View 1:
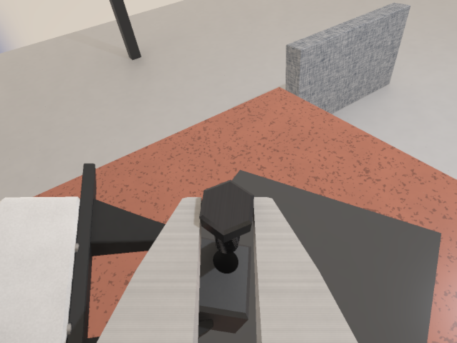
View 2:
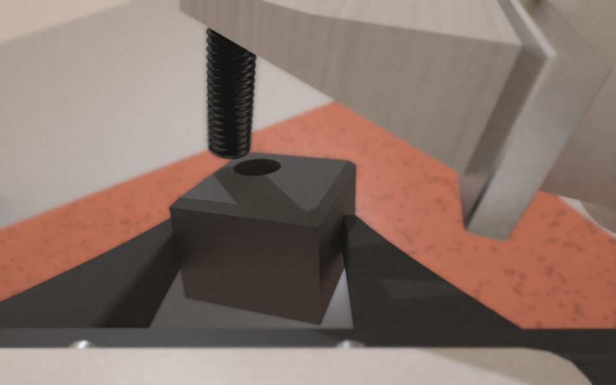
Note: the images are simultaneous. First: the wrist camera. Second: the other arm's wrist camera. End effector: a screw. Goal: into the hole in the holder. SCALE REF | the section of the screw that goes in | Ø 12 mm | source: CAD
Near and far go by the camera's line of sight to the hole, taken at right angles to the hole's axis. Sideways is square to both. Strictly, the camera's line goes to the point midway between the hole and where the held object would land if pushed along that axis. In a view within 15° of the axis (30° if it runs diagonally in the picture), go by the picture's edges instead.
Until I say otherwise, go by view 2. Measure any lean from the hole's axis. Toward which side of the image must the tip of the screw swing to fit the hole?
Right
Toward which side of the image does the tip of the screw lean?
Left
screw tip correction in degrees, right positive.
7
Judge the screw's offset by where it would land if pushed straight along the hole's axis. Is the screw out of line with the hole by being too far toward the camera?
No
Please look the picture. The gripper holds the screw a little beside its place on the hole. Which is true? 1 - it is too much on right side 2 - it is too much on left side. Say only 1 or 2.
2
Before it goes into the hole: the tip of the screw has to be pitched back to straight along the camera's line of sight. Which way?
Toward the lens
